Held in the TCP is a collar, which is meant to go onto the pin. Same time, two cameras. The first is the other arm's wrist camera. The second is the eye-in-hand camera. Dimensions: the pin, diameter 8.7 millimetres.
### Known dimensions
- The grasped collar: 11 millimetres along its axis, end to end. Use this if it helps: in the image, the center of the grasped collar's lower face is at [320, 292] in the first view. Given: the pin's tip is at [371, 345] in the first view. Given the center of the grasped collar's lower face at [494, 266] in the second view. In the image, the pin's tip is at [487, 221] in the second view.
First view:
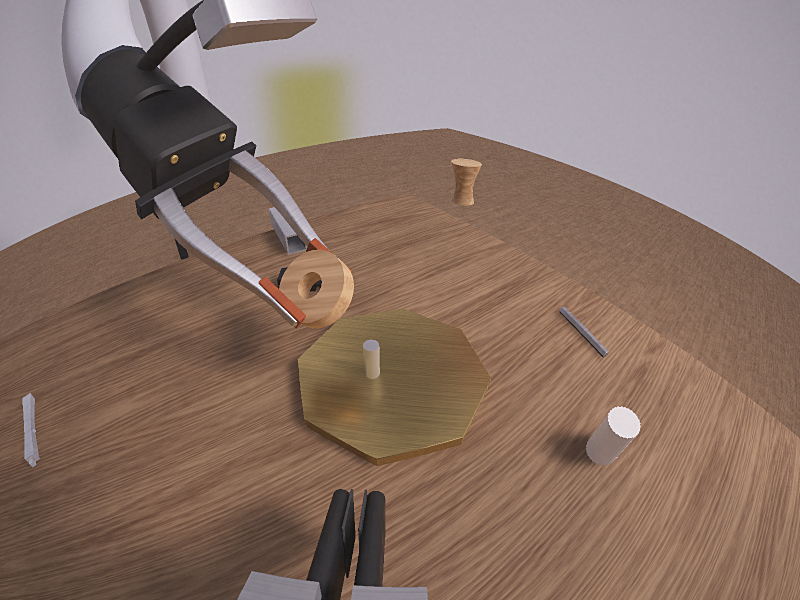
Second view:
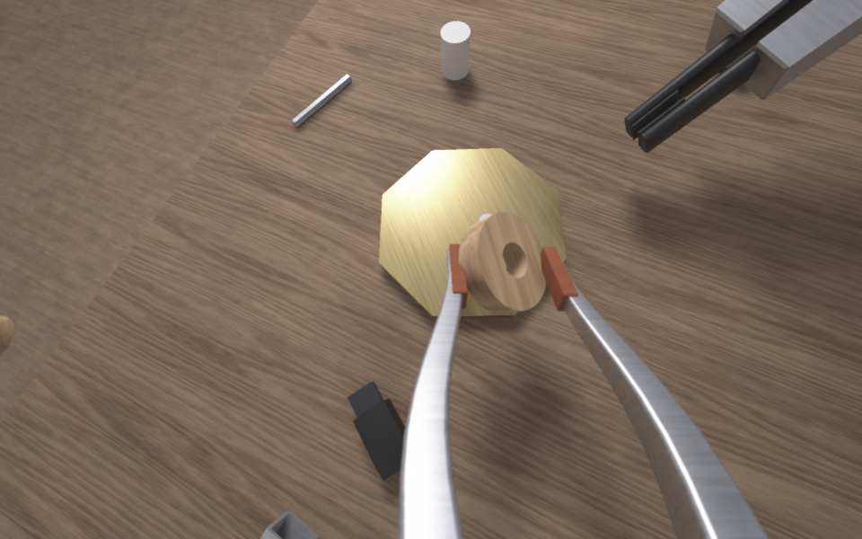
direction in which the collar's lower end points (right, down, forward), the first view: [0.33, 0.33, 0.89]
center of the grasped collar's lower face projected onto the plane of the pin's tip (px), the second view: [489, 280]
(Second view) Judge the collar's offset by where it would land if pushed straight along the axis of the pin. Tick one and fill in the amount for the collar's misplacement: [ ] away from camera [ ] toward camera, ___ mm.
Toward camera, 30.8 mm
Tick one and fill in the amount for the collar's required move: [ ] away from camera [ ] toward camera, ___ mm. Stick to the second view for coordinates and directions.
Away from camera, 30.8 mm
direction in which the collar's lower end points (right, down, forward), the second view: [-0.58, 0.21, 0.79]
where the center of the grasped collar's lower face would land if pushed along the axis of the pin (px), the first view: [325, 324]
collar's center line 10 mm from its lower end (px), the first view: [310, 286]
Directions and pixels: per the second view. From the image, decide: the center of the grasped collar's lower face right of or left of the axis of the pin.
right
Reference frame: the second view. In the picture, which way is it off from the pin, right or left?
right
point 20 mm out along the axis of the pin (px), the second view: [491, 202]
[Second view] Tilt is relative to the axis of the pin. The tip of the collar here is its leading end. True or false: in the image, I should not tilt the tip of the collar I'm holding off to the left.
True
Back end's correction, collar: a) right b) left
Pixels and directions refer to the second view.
b
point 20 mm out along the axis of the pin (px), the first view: [369, 316]
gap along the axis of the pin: 22.8 mm
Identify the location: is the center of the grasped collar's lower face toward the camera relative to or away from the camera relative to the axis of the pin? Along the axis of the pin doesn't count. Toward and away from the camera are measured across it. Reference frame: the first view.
away
